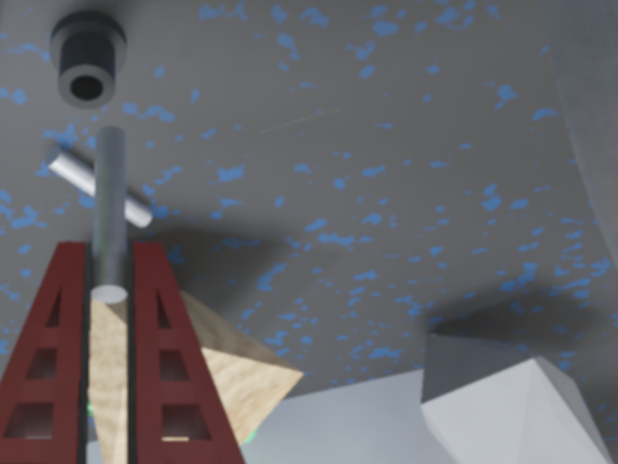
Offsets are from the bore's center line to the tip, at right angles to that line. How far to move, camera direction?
0.8 mm toward the camera.
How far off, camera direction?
0.8 mm too far from the camera.
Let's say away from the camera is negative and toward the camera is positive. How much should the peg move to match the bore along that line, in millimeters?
+0.8 mm
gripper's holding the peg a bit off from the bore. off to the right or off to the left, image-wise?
to the right
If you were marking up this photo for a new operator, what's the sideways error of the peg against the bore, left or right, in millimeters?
Right, 4.3 mm
